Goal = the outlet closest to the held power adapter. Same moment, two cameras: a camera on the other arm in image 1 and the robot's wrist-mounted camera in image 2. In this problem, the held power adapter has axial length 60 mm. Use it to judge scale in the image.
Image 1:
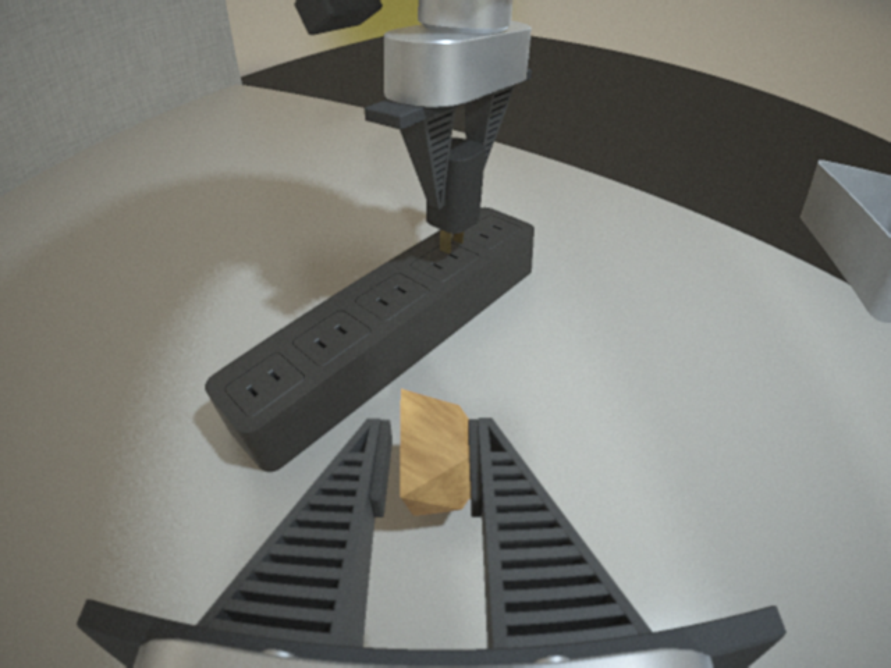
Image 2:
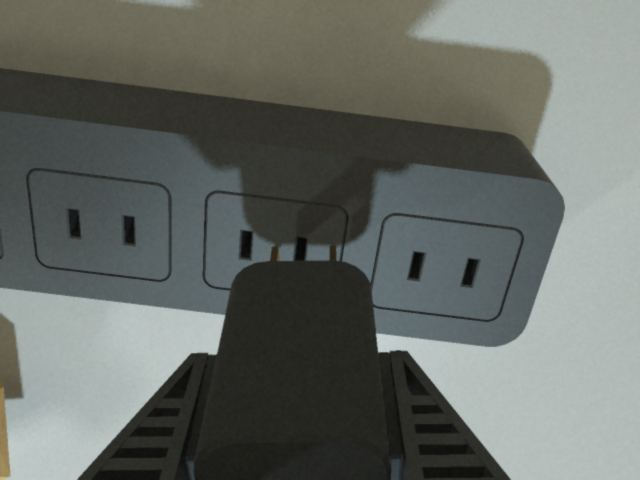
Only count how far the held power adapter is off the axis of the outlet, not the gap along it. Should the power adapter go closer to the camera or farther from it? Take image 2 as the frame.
Farther
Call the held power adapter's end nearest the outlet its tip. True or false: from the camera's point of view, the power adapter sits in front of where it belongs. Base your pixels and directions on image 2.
True
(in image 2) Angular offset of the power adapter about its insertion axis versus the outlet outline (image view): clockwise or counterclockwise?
counterclockwise
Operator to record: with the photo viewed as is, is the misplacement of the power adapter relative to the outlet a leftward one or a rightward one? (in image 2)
Rightward
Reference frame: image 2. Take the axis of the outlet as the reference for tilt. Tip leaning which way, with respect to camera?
Toward the camera.
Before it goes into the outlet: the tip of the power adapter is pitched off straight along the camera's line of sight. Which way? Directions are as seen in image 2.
Toward the lens
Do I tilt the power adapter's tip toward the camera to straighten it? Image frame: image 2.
No.
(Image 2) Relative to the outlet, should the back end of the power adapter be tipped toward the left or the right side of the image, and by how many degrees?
Toward the left side, 3 degrees
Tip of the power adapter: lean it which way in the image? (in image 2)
Right
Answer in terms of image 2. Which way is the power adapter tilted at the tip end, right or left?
Left
